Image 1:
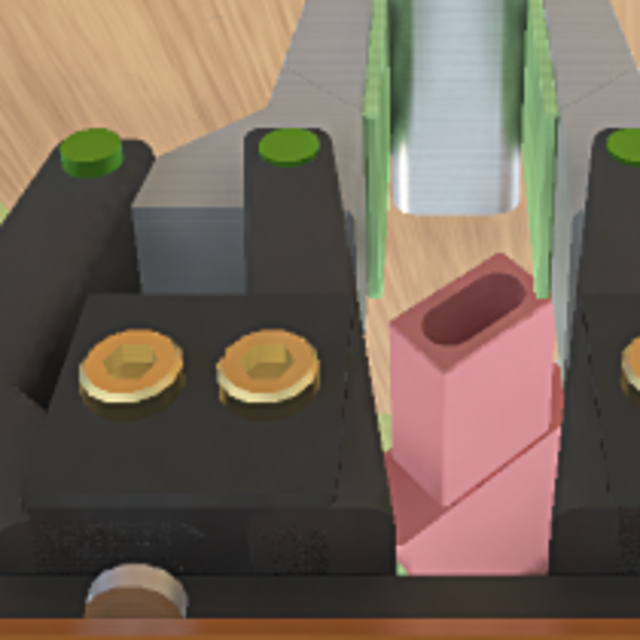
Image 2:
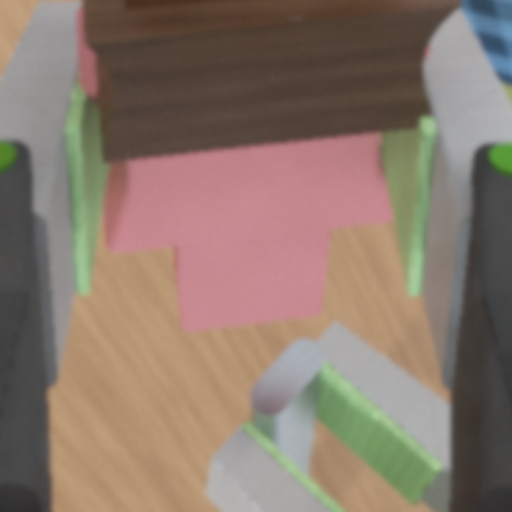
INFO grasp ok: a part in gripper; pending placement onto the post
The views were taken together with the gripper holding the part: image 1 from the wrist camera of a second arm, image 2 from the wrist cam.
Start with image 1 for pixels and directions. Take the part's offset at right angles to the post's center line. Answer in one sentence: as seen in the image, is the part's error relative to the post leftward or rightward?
Its error is rightward.
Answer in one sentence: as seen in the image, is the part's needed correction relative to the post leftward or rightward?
Its needed correction is leftward.
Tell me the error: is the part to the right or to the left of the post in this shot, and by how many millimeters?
To the right, 2.2 millimeters
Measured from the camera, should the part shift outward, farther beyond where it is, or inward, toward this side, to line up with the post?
Inward
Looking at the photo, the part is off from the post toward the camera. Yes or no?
No
